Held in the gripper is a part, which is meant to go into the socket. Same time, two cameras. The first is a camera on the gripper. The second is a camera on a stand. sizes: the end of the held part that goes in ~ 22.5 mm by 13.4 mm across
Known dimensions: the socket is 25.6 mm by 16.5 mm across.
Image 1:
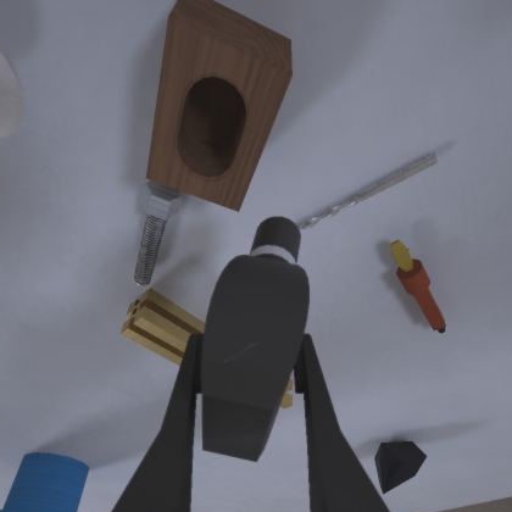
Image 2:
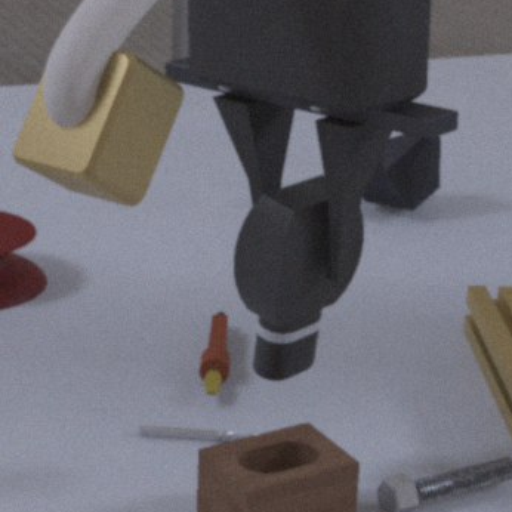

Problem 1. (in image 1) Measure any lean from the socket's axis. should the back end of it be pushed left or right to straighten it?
right
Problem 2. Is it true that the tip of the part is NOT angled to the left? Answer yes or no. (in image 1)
yes
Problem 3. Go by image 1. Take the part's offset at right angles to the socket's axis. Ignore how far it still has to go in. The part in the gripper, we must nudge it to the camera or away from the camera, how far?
To the camera, 23 mm.
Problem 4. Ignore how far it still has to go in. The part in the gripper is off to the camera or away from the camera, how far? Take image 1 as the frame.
Away from the camera, 23 mm.
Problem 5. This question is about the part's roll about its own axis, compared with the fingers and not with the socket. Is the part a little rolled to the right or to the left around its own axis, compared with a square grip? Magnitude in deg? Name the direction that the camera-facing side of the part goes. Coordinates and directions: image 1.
6 deg right
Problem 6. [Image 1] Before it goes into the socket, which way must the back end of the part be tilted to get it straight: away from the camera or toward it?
The back end must be tilted 2° away from the camera.
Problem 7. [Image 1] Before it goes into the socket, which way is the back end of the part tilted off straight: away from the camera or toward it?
The back end is tilted 2° toward the camera.
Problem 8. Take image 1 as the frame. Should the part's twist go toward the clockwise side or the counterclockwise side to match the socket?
clockwise
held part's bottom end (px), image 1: (276, 248)
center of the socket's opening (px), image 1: (210, 133)
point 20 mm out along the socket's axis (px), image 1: (201, 173)
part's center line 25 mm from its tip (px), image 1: (262, 305)
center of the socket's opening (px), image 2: (279, 454)
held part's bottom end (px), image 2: (283, 365)
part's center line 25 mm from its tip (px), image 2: (292, 298)
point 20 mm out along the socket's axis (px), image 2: (282, 396)
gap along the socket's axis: 15 mm
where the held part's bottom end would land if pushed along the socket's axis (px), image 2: (281, 407)
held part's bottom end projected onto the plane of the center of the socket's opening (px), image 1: (276, 218)
